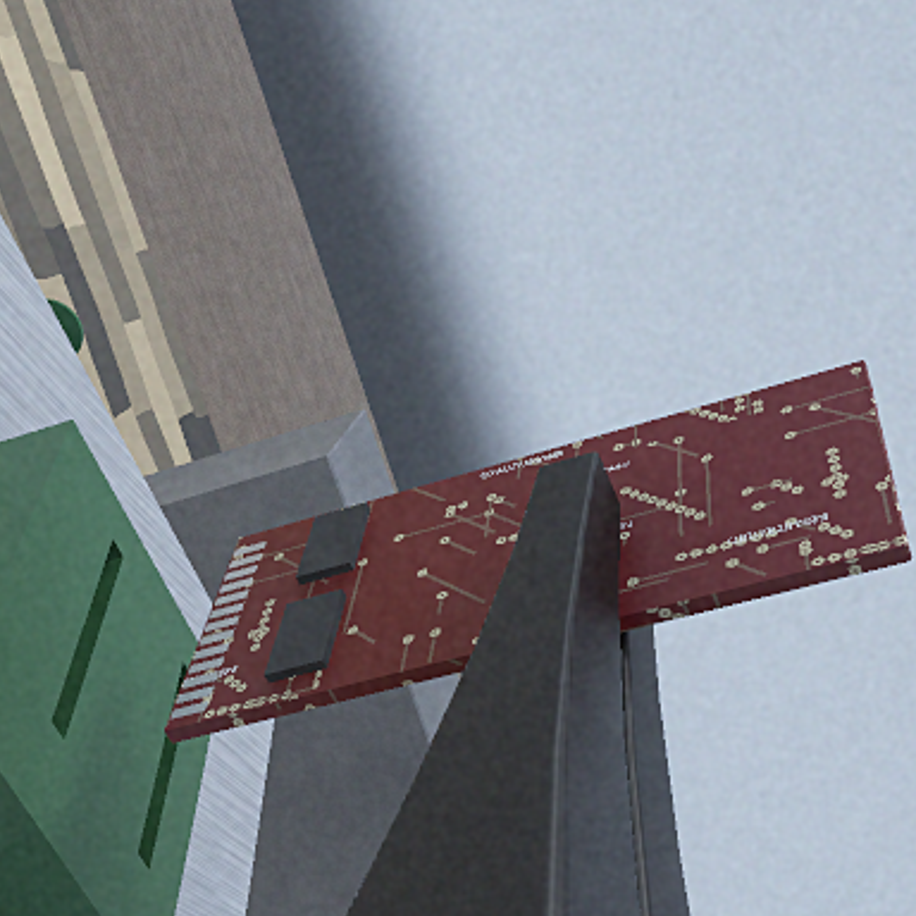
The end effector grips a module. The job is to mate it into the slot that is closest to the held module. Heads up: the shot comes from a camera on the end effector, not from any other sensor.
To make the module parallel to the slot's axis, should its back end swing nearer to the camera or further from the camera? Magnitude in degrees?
8 degrees further
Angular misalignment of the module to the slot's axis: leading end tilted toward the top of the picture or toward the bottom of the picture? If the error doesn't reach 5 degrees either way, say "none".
none
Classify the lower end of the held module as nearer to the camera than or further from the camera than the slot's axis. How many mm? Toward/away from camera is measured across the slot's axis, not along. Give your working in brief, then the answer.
Leading end at (206, 633), slot at (90, 631)
Gap along the axis ≈ 13.0 mm
Pushed straight in, it lands at (84, 668)
Its miss has a component of 15.8 px nearer to the camera
Scale that way ≈ 4.4 px/mm
Offset = 15.8 / 4.4 = 3.6 mm
Answer: 3.6 mm nearer
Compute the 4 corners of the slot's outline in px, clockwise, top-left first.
(113, 538), (123, 556), (64, 740), (51, 721)
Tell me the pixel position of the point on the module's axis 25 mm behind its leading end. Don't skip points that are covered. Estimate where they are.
(442, 569)
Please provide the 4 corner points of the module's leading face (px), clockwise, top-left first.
(237, 538), (244, 550), (170, 743), (162, 731)
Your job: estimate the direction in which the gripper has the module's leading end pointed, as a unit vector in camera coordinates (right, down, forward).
[-0.93, 0.26, 0.27]
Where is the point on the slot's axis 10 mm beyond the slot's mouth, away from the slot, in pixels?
(182, 604)
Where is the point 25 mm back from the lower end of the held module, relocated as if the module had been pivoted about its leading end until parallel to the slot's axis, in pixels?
(450, 562)
